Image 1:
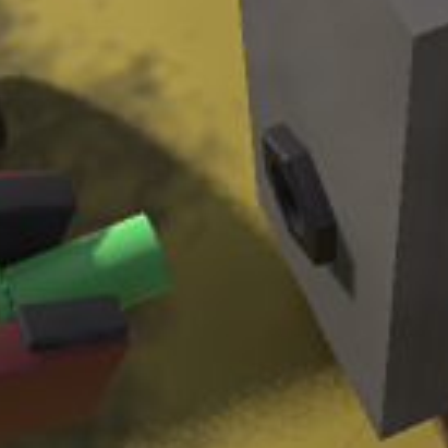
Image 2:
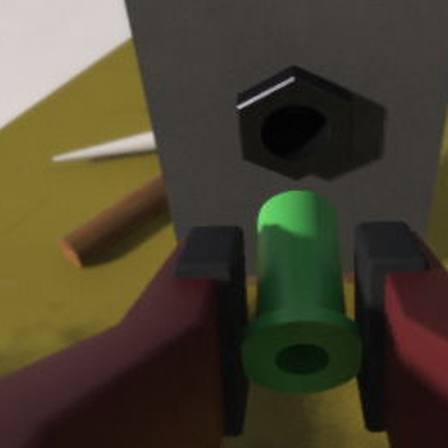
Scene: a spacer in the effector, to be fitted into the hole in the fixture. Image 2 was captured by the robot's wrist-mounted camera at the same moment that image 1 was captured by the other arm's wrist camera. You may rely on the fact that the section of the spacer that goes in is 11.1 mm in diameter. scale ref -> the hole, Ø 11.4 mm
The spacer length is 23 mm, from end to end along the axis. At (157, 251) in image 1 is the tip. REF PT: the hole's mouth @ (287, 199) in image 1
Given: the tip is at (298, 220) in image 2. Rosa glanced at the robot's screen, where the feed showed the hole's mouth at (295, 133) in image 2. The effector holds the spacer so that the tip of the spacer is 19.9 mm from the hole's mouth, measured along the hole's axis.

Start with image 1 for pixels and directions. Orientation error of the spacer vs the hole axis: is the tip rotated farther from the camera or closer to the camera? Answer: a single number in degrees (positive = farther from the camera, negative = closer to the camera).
0.1
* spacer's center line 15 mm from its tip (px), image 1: (56, 291)
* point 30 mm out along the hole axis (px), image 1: (89, 278)
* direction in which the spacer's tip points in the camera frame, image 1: [0.91, -0.36, 0.20]
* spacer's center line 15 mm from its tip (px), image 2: (300, 304)
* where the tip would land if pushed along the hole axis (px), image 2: (295, 133)
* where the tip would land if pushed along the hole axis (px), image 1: (287, 199)

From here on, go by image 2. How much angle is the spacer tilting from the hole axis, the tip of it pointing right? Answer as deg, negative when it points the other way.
-0.2
